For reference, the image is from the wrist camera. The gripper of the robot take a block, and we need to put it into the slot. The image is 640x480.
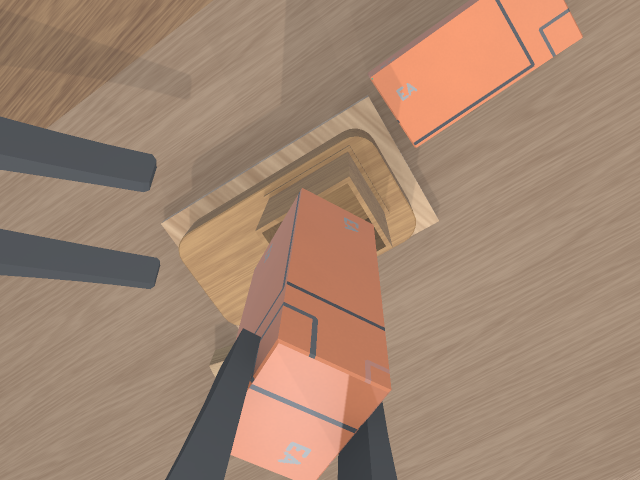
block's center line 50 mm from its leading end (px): [304, 327]
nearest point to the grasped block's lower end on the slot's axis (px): [322, 255]
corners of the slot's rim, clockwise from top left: [261, 232], [347, 183], [386, 246], [302, 292]

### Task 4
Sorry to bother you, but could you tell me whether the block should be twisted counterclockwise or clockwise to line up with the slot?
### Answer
Clockwise

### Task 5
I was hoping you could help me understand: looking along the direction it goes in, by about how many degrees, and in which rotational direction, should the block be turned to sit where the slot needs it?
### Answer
29.3° clockwise
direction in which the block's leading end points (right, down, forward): [0.04, -0.47, 0.88]

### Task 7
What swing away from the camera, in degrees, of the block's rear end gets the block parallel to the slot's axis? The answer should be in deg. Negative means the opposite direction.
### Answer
-7.8

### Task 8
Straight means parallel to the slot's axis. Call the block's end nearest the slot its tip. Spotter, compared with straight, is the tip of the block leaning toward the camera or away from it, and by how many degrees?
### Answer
Toward the camera, 7.8°

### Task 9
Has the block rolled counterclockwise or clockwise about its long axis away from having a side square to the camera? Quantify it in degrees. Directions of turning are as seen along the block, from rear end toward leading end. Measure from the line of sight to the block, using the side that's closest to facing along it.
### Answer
clockwise, 23.7°
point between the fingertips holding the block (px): [301, 379]
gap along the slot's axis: 17 mm

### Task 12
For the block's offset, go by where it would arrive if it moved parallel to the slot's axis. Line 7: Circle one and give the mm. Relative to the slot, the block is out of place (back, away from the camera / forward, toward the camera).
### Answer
Forward, toward the camera, 3 mm
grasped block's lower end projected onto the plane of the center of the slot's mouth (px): [314, 231]
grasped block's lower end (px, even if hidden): [312, 246]
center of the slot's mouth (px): [323, 239]
